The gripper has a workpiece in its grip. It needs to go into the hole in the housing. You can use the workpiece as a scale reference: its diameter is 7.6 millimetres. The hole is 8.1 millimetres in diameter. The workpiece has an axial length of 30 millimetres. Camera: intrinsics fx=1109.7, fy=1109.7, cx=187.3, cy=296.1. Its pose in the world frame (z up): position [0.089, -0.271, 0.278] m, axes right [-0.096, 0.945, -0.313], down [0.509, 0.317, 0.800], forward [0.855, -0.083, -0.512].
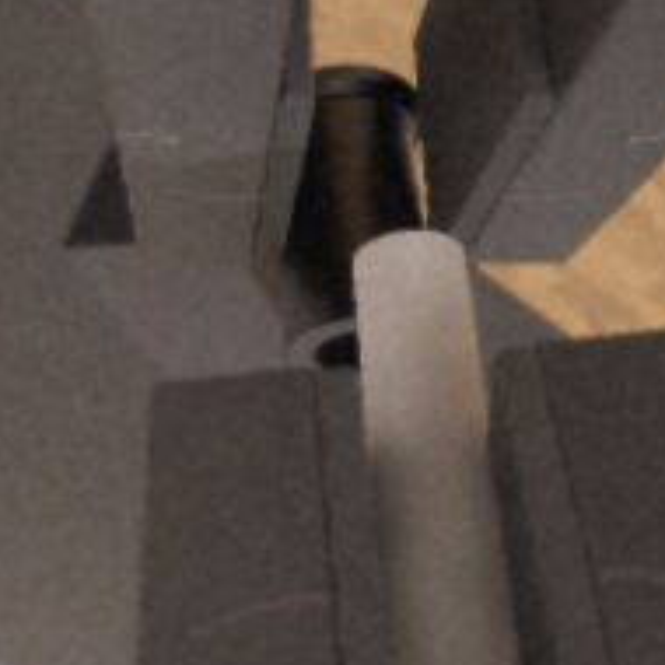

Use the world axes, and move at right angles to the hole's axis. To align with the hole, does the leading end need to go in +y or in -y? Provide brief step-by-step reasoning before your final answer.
Move right ≈ -4.2 mm, along [-0.31, 0.89, -0.32]
Move away from the camera ≈ 15.6 mm, along [0.95, 0.28, -0.13]
y: -4.2 × 0.89 + 15.6 × 0.28 = 0.6 mm
Final answer: +y
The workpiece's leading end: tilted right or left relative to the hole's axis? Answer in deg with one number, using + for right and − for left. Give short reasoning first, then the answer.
Leading end at (408, 260)
20 mm back along its center line: (439, 540)
If it were straight, that would be at (450, 539)
The difference has a component of 11.4 px left
At about 16.64 px/mm, that's 11.4 / 16.64 = 0.7 mm
Its rear end leans asin(0.7 / 20) = 2° that way, so its leading end points right
Final answer: 2
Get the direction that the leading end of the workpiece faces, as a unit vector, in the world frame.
[-0.03, -0.32, -0.95]
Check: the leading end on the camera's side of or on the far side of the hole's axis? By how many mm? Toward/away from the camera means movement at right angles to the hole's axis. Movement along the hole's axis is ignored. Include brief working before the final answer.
Leading end at (408, 260), hole at (364, 353)
Gap along the axis ≈ 0.7 mm
Pushed straight in, it lands at (406, 251)
Its miss has a component of 95.7 px towards the camera
Scale that way ≈ 6.13 px/mm
Offset = 95.7 / 6.13 = 15.6 mm
Final answer: Camera's side, 15.6 mm
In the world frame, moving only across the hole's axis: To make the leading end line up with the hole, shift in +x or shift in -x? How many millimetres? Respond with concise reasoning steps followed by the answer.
Move right ≈ -4.2 mm, along [-0.31, 0.89, -0.32]
Move away from the camera ≈ 15.6 mm, along [0.95, 0.28, -0.13]
x: -4.2 × -0.31 + 15.6 × 0.95 = 16.1 mm
Final answer: +x, 16.1 mm
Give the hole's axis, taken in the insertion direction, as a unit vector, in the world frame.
[-0.02, -0.35, -0.94]
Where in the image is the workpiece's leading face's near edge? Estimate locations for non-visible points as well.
(405, 231)
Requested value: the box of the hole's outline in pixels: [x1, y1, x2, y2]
[316, 331, 413, 374]
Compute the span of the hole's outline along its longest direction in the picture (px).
98 px
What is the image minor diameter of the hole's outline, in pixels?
42 px
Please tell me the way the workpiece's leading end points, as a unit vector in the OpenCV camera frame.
[0.00, -0.88, 0.48]
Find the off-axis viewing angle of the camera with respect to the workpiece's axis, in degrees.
60°
